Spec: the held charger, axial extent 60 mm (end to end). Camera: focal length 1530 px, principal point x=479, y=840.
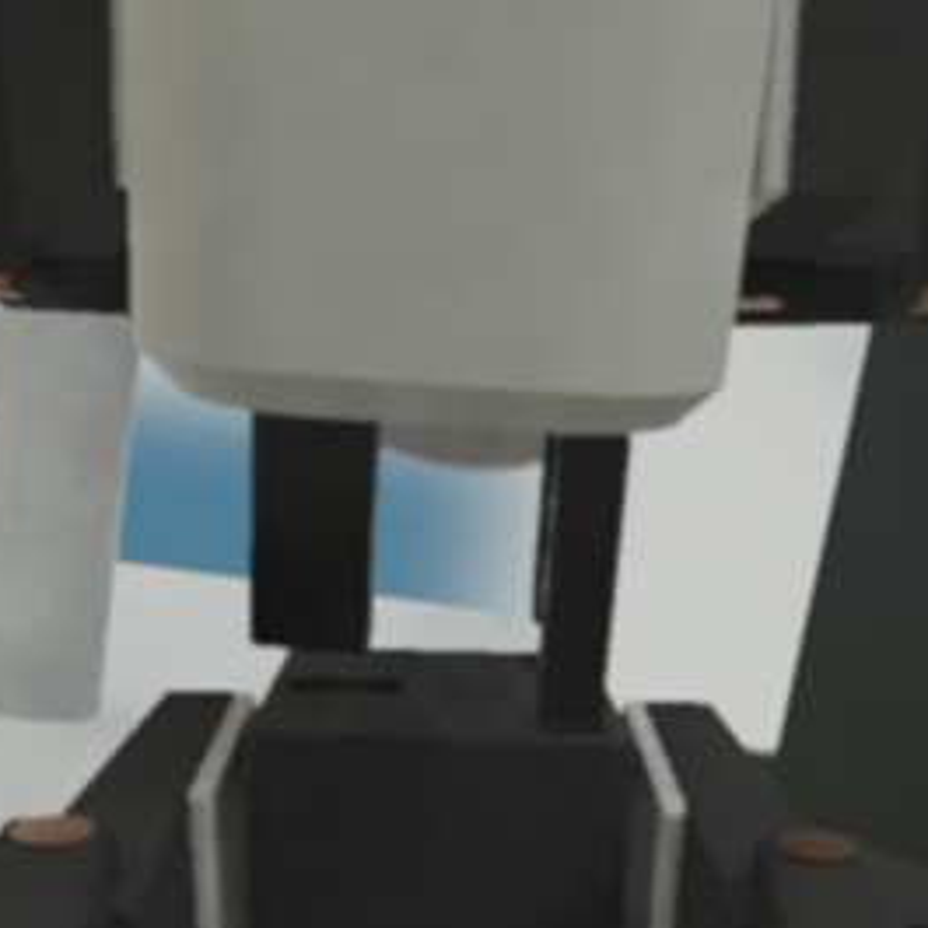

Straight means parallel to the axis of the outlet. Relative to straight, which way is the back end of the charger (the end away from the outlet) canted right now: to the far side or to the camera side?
Camera side
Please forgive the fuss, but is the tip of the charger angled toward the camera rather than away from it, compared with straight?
No
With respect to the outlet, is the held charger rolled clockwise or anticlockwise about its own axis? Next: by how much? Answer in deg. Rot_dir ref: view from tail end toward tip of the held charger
clockwise, 1.9°
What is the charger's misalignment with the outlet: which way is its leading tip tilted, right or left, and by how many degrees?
Left, 2.0 degrees
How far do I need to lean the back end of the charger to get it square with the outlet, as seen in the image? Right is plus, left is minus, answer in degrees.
-2.0°
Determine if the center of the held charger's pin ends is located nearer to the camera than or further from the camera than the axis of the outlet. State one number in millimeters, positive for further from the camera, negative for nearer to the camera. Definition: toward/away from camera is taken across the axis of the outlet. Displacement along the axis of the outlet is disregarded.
-14.8
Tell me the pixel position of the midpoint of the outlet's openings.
x=440, y=687
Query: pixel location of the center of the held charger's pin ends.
x=422, y=652
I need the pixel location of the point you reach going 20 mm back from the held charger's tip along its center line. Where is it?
x=438, y=345
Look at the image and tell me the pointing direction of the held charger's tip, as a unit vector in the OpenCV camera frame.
[-0.07, 0.91, 0.41]
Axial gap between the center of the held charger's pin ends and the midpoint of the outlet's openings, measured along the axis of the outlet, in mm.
5.6 mm
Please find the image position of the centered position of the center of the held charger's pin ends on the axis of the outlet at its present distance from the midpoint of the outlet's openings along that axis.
x=441, y=615
